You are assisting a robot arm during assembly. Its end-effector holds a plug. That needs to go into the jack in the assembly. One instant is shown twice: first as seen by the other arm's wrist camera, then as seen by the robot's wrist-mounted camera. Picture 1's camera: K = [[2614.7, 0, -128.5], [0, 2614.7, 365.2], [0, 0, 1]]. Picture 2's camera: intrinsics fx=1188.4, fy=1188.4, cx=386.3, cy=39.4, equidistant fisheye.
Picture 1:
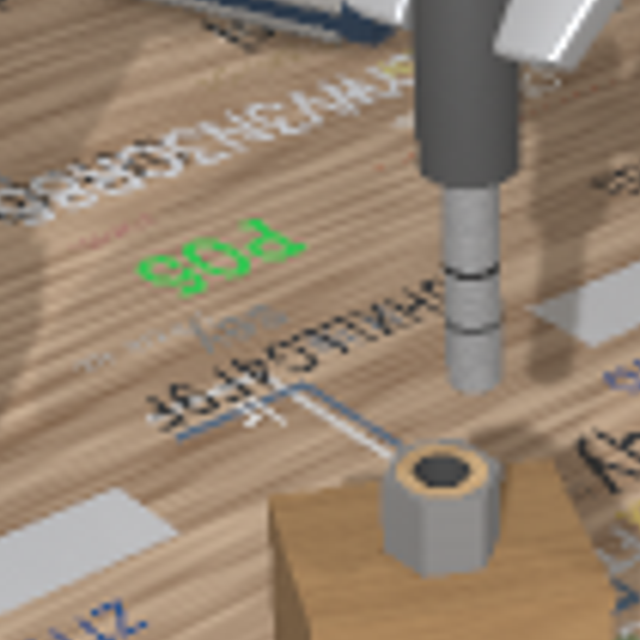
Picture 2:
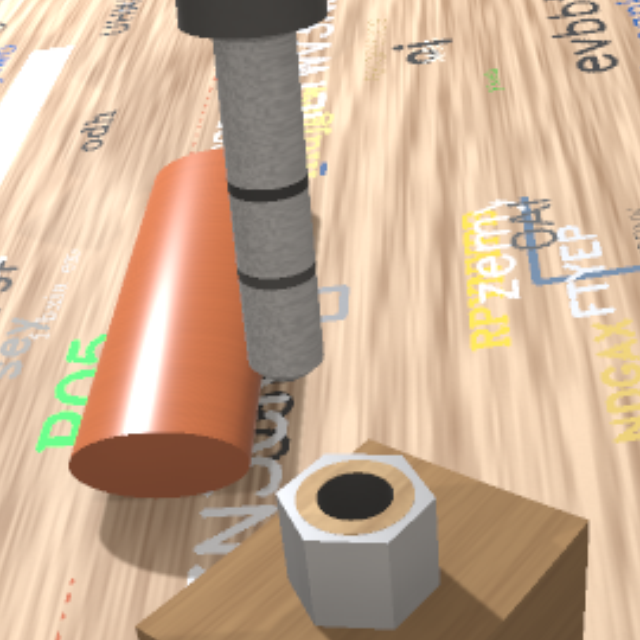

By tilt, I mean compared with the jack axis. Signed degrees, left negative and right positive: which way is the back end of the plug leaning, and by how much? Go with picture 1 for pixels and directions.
-2°

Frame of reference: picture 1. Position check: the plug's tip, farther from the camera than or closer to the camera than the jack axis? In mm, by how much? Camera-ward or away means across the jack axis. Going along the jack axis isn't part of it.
closer, 3 mm

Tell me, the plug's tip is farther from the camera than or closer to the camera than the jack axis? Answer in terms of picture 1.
closer

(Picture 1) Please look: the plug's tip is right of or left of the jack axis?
right

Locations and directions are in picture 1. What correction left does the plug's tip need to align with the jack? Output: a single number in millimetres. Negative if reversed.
+4

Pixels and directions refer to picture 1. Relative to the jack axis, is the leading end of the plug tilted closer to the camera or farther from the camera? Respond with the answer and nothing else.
farther

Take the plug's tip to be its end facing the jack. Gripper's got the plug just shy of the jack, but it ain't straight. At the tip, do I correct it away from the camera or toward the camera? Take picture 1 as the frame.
Toward
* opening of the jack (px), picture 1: (441, 471)
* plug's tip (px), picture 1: (474, 383)
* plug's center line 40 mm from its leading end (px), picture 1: (467, 83)
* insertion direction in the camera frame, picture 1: [0.12, 0.83, 0.54]
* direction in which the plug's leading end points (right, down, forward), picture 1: [0.15, 0.81, 0.56]
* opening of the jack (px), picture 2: (354, 496)
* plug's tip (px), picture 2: (287, 367)
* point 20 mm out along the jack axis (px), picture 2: (337, 308)
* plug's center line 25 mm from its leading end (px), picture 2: (258, 82)
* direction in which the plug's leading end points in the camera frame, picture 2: [0.06, 0.96, 0.26]
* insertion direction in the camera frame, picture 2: [0.06, 0.95, 0.30]
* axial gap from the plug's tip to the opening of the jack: 15 mm
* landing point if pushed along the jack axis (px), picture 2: (303, 500)
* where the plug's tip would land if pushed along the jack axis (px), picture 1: (474, 484)

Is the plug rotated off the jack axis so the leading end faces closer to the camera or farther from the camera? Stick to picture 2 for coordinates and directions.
closer

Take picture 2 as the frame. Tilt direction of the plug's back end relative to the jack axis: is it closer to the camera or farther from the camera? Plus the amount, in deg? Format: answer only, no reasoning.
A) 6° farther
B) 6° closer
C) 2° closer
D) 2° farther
D

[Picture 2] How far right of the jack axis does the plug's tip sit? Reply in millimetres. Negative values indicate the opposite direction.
-5

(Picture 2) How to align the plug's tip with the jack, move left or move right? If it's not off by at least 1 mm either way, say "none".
right
